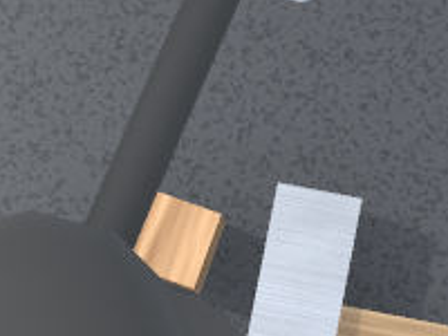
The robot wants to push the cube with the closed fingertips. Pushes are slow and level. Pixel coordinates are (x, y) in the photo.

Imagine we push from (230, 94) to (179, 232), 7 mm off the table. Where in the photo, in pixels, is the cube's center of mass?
(173, 241)

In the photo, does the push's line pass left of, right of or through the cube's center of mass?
Through it

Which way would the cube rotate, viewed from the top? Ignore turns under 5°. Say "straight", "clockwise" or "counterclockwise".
straight
